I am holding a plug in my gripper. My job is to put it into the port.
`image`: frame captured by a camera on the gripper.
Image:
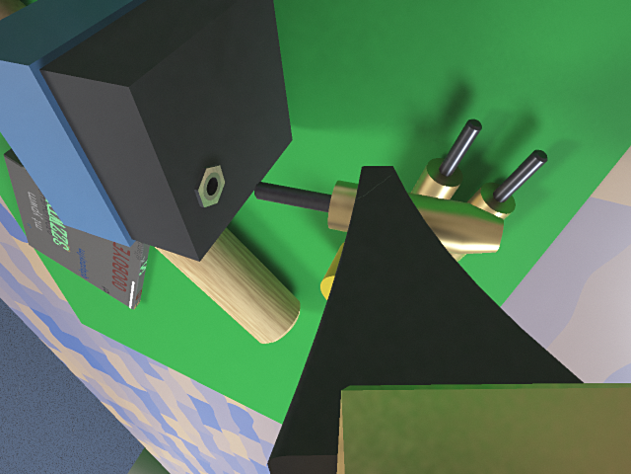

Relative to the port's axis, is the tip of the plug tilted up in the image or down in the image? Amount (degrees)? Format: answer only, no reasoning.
Down, 3.6°

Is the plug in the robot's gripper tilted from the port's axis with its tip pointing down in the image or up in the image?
Down

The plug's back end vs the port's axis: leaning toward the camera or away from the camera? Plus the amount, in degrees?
Away, 7.9°

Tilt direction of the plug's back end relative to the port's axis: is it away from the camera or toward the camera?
Away
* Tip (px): (256, 189)
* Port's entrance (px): (212, 186)
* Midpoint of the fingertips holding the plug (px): (373, 202)
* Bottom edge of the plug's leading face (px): (255, 196)
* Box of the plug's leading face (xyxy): [254, 183, 258, 196]
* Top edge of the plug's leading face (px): (257, 183)
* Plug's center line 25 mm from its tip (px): (366, 210)
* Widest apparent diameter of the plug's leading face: 12 px
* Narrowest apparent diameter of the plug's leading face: 4 px
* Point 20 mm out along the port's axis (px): (288, 206)
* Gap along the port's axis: 11.4 mm
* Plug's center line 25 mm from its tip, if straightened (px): (361, 216)
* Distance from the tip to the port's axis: 1.8 mm
